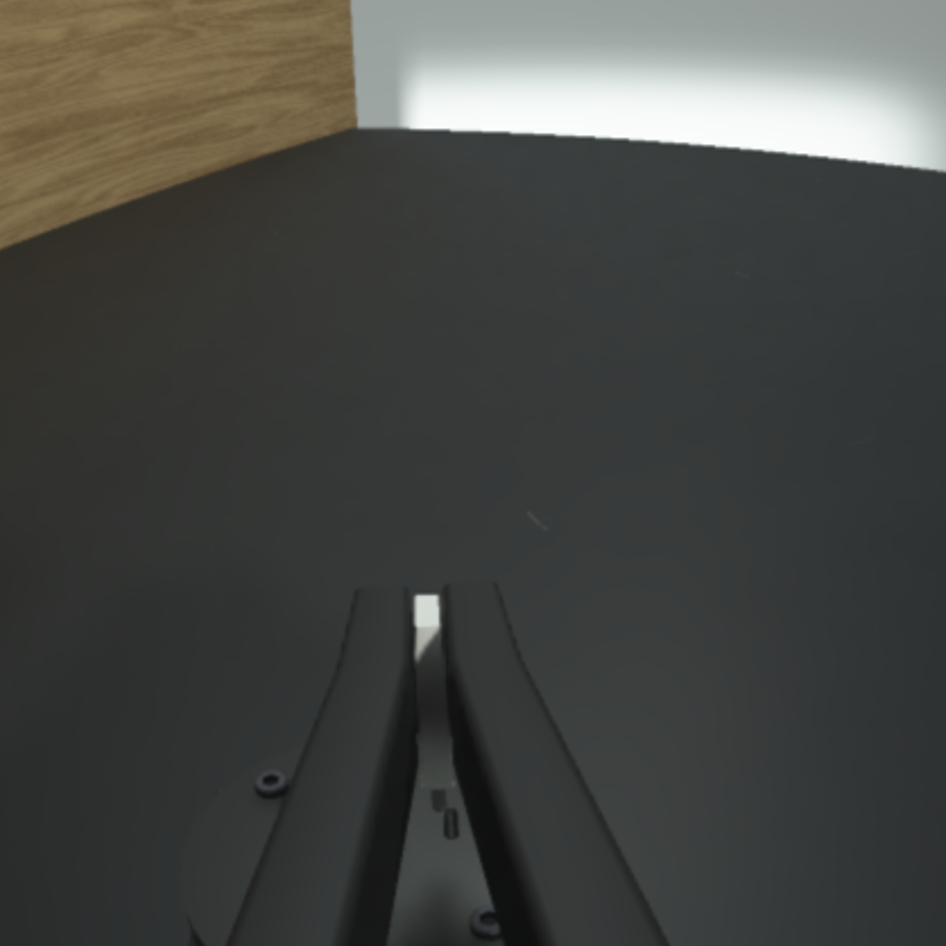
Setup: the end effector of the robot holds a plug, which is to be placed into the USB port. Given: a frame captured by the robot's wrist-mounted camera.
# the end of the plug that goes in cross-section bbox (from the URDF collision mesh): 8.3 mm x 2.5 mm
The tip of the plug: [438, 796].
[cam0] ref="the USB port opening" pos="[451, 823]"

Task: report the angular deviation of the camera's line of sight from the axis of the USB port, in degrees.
46
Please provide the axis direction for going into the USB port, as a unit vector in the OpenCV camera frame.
[0.03, 0.87, 0.49]
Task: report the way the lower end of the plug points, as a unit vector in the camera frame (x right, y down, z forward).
[0.03, 0.87, 0.49]
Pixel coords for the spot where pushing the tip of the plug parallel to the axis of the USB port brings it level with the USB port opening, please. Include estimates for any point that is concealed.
[442, 857]
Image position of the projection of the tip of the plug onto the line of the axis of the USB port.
[447, 762]
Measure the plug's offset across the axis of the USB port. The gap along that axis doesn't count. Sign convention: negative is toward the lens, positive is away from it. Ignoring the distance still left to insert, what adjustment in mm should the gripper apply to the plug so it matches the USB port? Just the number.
8.8
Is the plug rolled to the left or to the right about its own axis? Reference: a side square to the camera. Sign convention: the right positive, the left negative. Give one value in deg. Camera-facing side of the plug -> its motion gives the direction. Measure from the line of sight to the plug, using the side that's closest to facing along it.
-1
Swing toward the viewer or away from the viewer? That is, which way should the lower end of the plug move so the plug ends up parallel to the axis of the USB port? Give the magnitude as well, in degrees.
0°
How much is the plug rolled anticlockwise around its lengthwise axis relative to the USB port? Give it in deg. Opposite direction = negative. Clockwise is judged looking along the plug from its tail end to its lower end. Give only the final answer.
0
